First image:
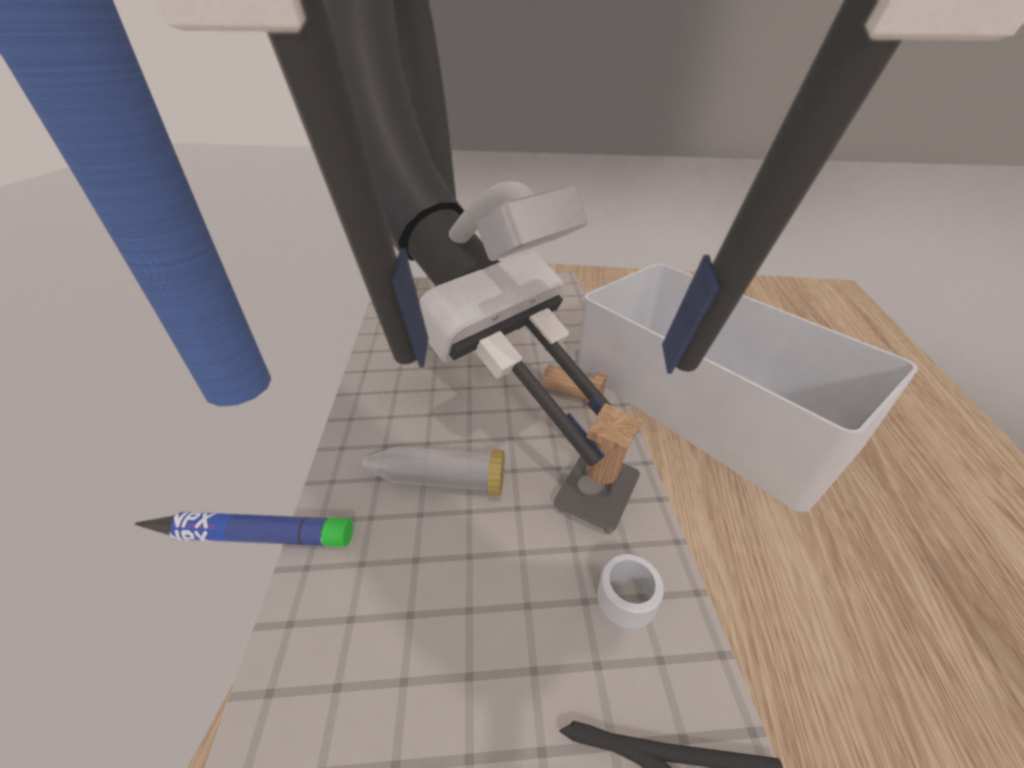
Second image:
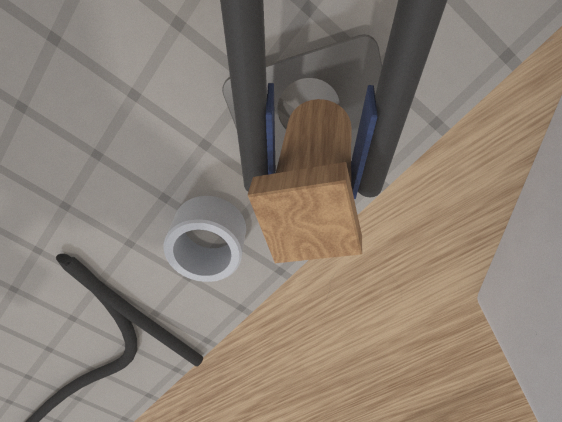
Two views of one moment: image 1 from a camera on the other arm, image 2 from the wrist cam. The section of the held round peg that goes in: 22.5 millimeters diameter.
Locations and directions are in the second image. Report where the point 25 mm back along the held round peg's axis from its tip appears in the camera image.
(314, 168)
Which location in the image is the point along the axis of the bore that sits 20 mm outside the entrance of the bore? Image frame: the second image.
(310, 129)
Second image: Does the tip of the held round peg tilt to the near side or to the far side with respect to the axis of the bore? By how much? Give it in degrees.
Near side, 6°
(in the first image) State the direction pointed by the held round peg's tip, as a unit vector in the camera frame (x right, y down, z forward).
[0.00, 0.67, 0.75]
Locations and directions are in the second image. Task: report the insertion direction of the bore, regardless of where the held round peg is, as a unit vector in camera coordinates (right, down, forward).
[0.03, -0.53, 0.84]
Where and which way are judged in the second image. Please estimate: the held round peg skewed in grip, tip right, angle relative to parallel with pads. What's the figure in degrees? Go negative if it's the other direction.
+6
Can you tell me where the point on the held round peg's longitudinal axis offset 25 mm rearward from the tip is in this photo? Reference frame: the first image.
(608, 449)
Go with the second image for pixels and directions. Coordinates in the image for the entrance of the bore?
(308, 109)
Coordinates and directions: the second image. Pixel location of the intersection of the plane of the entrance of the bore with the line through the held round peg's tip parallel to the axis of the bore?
(317, 114)
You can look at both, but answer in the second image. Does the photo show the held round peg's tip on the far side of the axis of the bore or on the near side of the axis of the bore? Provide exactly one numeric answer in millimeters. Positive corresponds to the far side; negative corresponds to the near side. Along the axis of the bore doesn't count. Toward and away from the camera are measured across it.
+2.2
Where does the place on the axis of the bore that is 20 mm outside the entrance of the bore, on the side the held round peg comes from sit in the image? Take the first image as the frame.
(598, 466)
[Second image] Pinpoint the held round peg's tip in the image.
(319, 129)
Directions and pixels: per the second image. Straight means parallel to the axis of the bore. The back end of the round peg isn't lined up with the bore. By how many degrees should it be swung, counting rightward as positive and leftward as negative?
+7°
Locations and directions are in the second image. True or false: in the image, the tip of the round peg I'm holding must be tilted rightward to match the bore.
False
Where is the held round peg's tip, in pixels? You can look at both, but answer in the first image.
(602, 469)
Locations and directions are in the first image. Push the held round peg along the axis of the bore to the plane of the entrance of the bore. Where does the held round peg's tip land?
(599, 483)
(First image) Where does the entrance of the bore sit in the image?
(594, 484)
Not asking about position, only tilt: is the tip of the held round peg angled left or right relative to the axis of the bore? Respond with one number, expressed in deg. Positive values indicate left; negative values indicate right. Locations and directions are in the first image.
+3
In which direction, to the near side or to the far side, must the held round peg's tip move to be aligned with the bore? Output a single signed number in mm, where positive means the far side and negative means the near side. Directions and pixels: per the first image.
-2.0
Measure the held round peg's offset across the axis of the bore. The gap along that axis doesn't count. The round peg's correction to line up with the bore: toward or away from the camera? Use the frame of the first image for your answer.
Toward
